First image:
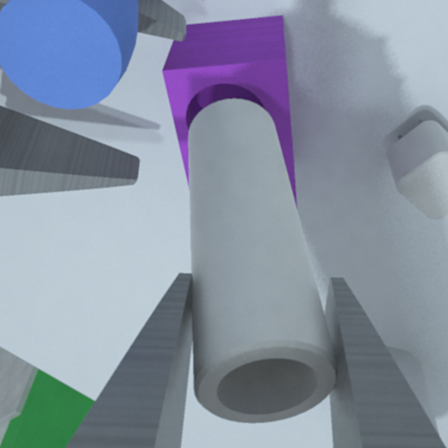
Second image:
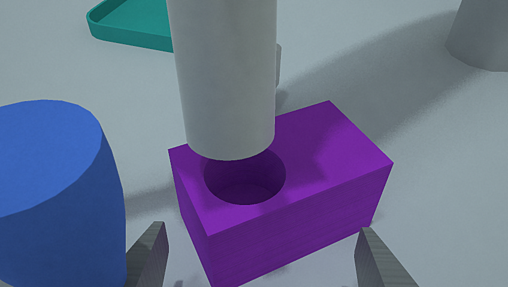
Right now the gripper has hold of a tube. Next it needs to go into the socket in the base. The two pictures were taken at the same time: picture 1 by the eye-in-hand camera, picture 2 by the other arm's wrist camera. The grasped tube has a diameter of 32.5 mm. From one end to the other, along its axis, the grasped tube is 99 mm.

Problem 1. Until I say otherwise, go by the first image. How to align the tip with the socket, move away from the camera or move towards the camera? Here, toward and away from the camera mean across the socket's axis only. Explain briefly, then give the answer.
The first image: tip at [232, 137], socket at [226, 120]
The second image: tip at [230, 133], socket at [244, 172]
Let g be the gap along the axis, d the offset away from the first image's camera, and s the offset to the right in the first image
s ≈ 3.1 mm
In the first image it looks 5.9 mm out along the axis: 0.52 g + 0.85 d - 0.01 s = 5.9
In the second image it looks -5.2 mm across the axis (right is positive): 0.98 d - 0.2 s = -5.2
Solving: g = 19.0 mm, d = -4.7 mm
=> away
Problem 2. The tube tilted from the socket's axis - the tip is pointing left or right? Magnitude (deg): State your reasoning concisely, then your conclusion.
Tip at [232, 137]
50 mm back along its center line: [245, 232]
If it were straight, that would be at [222, 230]
The difference has a component of 23.1 px right
At about 3.4 px/mm, that's 23.1 / 3.4 = 6.8 mm
Its rear end leans asin(6.8 / 50) = 8° that way, so its tip points left
=> left, 8 degrees
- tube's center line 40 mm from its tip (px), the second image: [223, 25]
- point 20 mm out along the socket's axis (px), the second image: [244, 135]
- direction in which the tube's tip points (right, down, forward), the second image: [0.01, 0.81, 0.59]
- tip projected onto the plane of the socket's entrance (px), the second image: [231, 168]
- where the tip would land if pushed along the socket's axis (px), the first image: [235, 110]
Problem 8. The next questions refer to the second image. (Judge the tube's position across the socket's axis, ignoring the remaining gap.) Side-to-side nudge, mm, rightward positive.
5.2 mm
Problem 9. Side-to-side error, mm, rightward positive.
-5.2 mm
